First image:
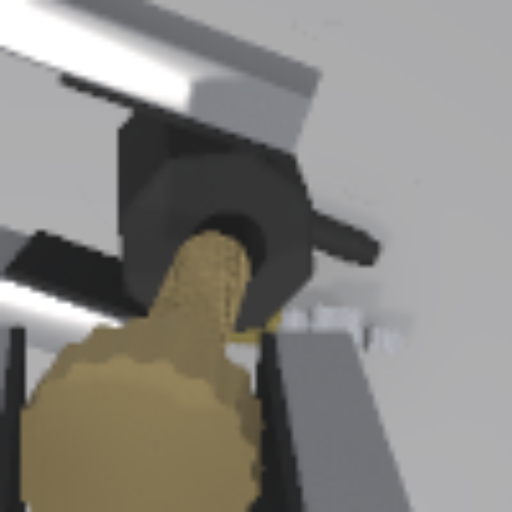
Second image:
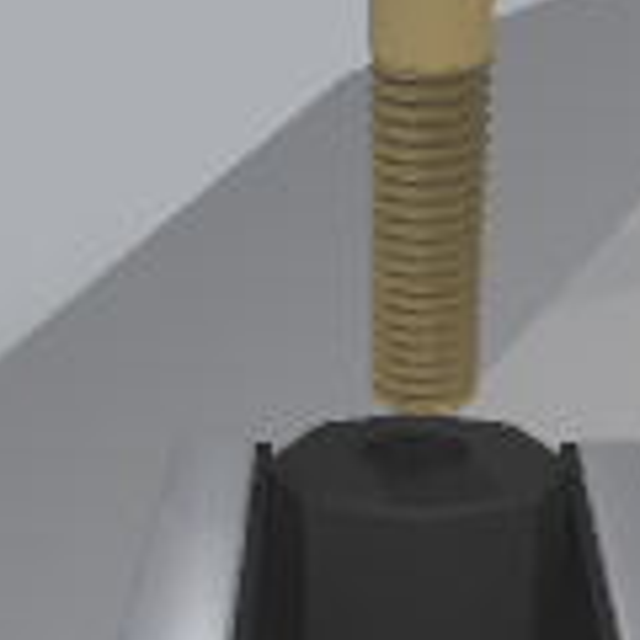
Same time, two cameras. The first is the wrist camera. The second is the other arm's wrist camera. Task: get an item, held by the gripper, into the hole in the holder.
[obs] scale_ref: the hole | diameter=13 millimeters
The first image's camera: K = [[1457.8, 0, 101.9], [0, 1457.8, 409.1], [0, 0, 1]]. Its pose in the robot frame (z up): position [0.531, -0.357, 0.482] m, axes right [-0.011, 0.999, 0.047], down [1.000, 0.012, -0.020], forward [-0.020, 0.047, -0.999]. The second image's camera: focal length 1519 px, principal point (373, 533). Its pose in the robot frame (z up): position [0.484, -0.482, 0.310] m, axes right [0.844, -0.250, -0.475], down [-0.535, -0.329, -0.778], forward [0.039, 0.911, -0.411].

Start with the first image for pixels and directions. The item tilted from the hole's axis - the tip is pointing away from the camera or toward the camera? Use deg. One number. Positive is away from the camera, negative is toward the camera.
5
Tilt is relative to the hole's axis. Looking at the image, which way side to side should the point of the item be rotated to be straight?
Left
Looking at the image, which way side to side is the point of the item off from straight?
Right
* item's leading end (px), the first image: (212, 267)
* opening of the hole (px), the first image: (227, 249)
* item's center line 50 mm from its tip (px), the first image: (163, 392)
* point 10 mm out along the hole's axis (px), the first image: (231, 272)
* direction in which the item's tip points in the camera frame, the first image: [0.19, -0.41, 0.89]
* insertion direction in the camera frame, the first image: [0.01, -0.46, 0.89]
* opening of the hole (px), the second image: (414, 451)
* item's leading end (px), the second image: (423, 390)
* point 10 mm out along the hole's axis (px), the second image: (415, 364)
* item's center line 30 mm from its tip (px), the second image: (429, 115)
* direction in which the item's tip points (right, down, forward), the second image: [0.00, 0.83, 0.55]
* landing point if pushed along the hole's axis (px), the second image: (422, 459)
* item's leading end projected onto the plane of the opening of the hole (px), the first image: (209, 249)
